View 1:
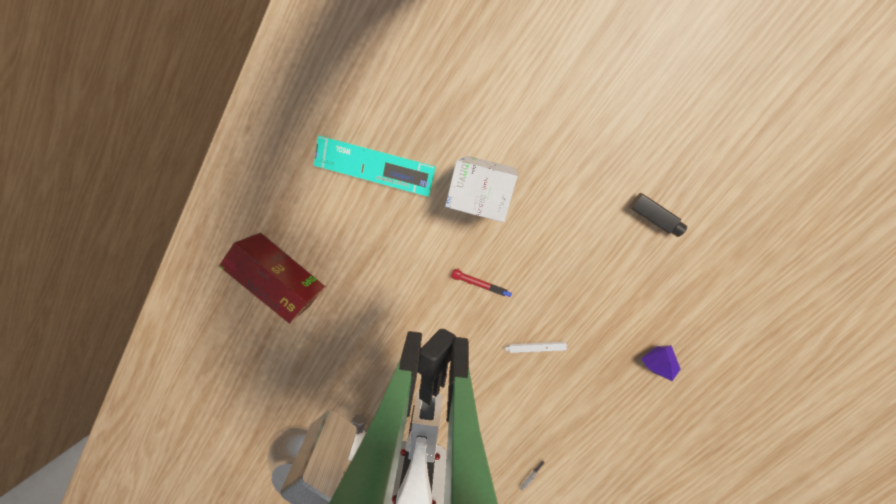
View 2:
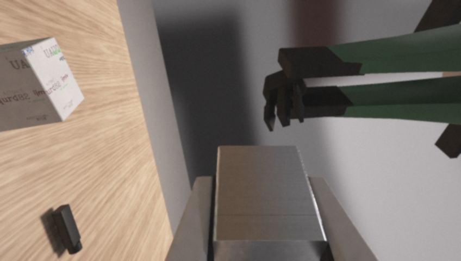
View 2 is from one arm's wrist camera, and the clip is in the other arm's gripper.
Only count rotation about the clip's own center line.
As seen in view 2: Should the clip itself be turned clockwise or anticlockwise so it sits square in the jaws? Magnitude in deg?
clockwise, 29 degrees

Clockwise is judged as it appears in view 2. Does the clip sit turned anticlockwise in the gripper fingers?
yes
